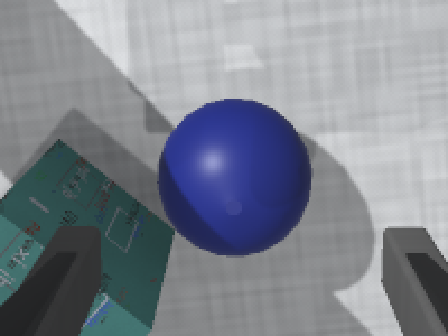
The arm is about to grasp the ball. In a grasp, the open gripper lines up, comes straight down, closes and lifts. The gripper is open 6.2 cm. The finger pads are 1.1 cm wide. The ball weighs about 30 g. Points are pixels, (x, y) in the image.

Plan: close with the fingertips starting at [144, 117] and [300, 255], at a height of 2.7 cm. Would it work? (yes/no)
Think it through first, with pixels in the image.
Way in: clear.
The fingers overlap it by 1.9 cm from their tips.
Width at the pads: 4.3 cm
Once gripped, the pads press on it about 10° from head-on.
Weight: about 30 g
Center of mass: [234, 175], 0.4 cm horizontally from the middle of where it's gripped
The pads can hold that.
Answer: yes
